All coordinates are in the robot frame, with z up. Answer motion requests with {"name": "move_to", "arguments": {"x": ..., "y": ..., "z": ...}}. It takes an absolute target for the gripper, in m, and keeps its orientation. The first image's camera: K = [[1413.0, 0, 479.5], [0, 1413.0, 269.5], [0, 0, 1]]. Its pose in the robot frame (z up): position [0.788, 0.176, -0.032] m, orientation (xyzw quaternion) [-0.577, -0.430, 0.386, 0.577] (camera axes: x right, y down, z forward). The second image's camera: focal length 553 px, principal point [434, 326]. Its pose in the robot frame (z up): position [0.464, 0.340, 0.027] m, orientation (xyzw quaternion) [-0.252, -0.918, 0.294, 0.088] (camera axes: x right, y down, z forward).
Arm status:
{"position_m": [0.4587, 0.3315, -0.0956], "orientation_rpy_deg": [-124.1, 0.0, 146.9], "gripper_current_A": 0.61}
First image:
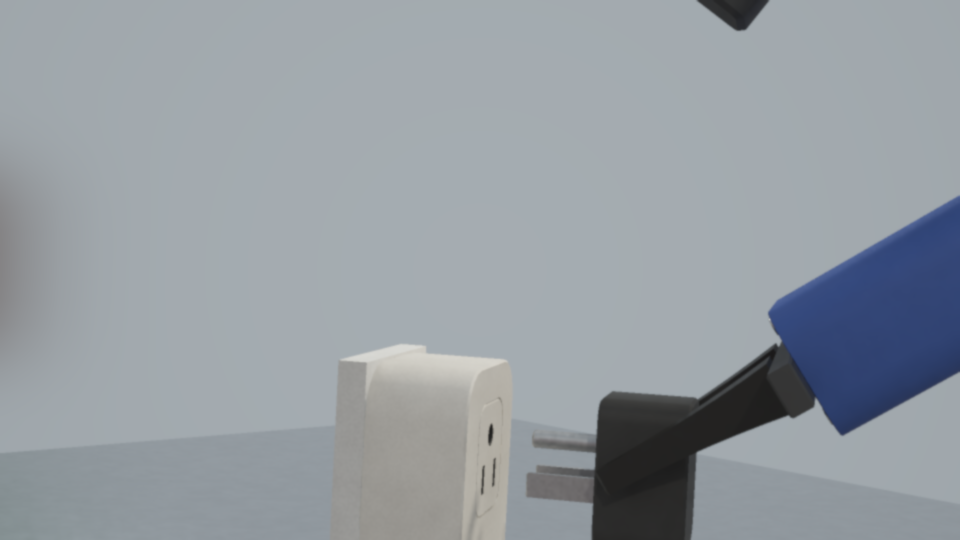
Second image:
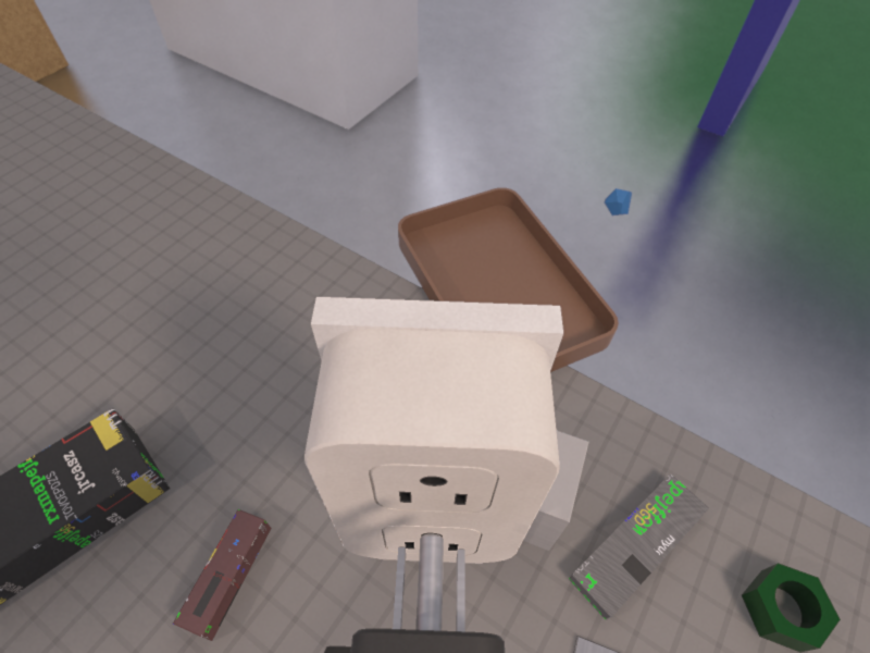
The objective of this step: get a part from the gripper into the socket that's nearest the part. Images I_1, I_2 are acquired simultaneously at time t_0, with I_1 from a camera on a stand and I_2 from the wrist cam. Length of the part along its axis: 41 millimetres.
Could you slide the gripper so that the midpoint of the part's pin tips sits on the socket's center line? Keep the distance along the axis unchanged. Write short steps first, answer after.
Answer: Now at [0.4587, 0.3315, -0.0956]
Move by [0.0001, -0.0001, 0.0000]
x: 0.4587 + 0.0001 = 0.4588
y: 0.3315 - 0.0001 = 0.3314
z: -0.0956 + 0.0000 = -0.0956
Answer: {"name": "move_to", "arguments": {"x": 0.4588, "y": 0.3314, "z": -0.0956}}
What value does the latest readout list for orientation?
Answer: [-124.1, 0.0, 146.9]
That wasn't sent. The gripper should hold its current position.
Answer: {"name": "move_to", "arguments": {"x": 0.4587, "y": 0.3315, "z": -0.0956}}
